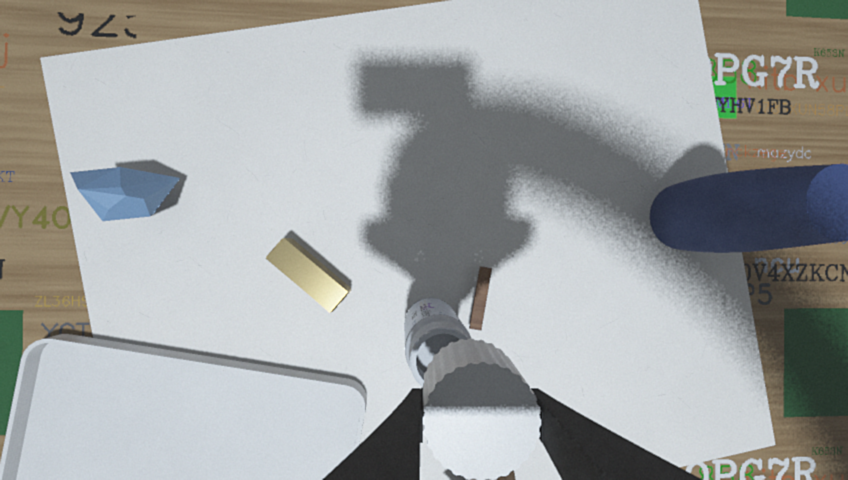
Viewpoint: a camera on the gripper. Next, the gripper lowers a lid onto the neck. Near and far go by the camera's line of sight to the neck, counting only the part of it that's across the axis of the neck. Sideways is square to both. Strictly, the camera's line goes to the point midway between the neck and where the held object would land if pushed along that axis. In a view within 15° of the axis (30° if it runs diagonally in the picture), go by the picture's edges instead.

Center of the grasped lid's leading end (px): (470, 386)
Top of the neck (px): (443, 361)
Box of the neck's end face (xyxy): [411, 329, 474, 393]
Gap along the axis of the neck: 27.5 mm
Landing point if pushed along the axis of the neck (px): (459, 361)

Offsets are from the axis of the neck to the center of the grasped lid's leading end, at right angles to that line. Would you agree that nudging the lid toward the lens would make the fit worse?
No

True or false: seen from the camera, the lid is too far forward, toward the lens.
False

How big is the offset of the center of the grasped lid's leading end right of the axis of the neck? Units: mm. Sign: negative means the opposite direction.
+6.7

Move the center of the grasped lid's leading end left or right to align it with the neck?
Left
